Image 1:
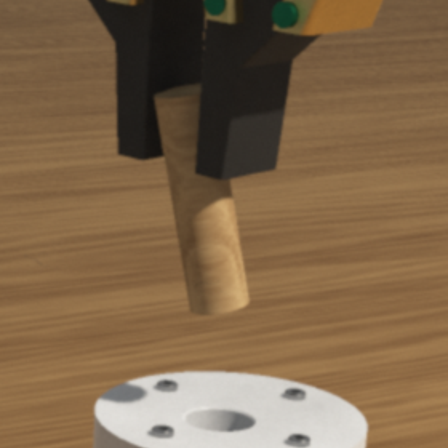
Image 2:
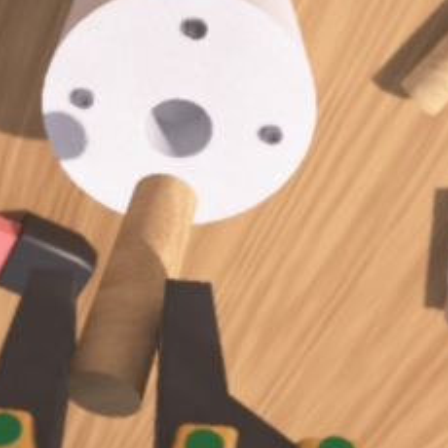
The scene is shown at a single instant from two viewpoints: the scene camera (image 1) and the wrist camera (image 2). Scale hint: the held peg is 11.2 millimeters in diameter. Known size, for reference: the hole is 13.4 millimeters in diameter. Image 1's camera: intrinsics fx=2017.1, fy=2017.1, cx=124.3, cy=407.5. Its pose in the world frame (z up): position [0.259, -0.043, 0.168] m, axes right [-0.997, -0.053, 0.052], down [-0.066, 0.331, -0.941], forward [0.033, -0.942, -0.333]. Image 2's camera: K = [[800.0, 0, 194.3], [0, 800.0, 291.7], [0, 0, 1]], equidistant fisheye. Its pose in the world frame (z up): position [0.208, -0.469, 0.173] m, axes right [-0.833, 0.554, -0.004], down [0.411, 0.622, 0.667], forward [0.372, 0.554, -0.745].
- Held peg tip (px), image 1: (219, 305)
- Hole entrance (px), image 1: (219, 419)
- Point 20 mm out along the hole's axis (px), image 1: (226, 319)
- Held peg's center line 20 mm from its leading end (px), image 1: (202, 202)
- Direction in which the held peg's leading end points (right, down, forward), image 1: [0.17, 0.93, 0.31]
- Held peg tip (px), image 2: (165, 198)
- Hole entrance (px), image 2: (177, 129)
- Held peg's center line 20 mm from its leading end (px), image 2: (137, 284)
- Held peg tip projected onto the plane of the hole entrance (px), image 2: (169, 131)
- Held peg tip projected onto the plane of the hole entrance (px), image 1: (211, 417)

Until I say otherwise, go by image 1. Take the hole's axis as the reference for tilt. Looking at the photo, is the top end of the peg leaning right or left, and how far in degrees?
Left, 13°

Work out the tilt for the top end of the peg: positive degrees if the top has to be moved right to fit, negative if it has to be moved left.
+13°

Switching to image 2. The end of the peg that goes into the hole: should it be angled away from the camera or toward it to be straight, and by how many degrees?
Away from the camera, 8°

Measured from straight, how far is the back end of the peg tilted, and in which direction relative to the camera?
8°, away from the camera
